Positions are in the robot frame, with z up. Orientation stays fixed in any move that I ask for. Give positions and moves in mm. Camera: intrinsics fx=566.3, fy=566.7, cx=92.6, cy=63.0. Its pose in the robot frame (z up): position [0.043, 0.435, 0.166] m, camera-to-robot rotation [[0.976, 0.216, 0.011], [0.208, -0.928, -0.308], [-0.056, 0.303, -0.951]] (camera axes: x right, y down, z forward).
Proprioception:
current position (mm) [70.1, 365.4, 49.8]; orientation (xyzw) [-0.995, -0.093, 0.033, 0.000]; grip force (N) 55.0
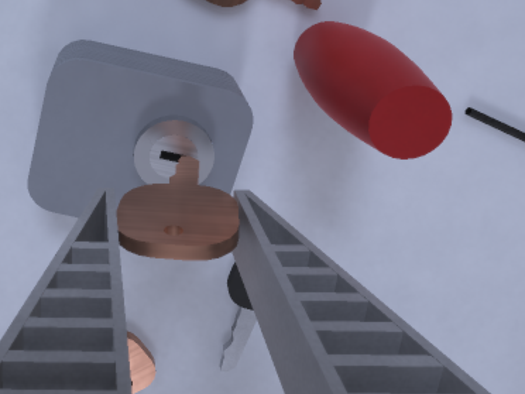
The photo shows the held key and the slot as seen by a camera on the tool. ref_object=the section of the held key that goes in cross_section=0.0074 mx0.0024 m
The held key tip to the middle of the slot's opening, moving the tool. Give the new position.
[66.8, 365.0, 48.9]
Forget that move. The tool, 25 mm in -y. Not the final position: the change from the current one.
[0.0, -25.0, 0.0]
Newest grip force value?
55.0 N
